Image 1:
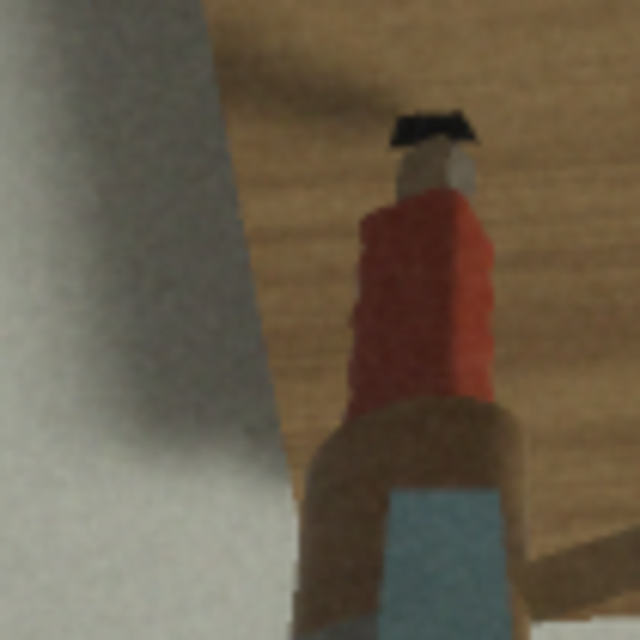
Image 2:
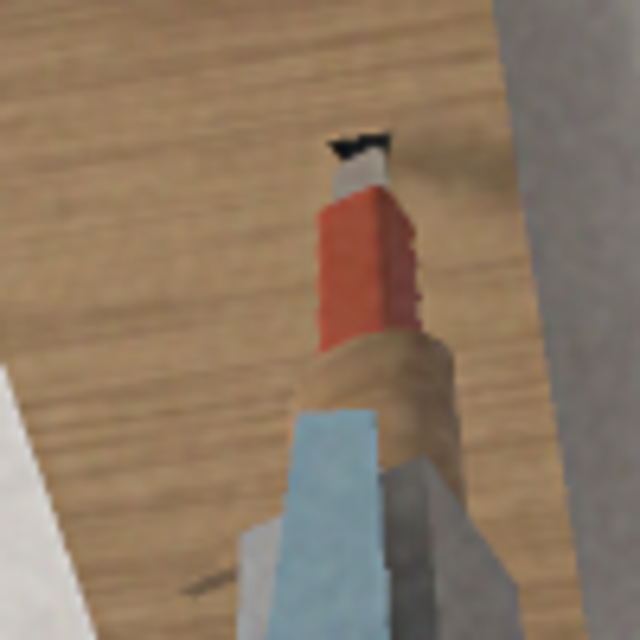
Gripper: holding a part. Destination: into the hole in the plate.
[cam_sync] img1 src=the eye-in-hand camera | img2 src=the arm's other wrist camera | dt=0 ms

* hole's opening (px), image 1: (431, 129)
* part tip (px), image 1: (431, 145)
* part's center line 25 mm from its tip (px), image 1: (418, 440)
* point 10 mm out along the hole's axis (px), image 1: (426, 234)
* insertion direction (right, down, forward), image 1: [0.02, -0.54, 0.84]
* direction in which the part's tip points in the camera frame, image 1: [0.02, -0.54, 0.84]
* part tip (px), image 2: (362, 159)
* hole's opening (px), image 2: (362, 147)
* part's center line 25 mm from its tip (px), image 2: (372, 366)
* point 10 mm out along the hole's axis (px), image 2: (365, 221)
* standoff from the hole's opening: 0.16 cm
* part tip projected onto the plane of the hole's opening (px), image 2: (361, 147)
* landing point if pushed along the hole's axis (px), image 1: (432, 129)
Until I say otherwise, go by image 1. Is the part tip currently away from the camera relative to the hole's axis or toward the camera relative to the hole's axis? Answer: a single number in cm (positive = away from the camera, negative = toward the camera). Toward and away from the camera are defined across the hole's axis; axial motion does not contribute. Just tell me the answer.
0.00
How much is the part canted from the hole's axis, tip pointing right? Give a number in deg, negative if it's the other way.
0.0
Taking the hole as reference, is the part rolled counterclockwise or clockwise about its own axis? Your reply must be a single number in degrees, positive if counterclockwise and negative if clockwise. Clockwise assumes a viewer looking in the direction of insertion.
19.2
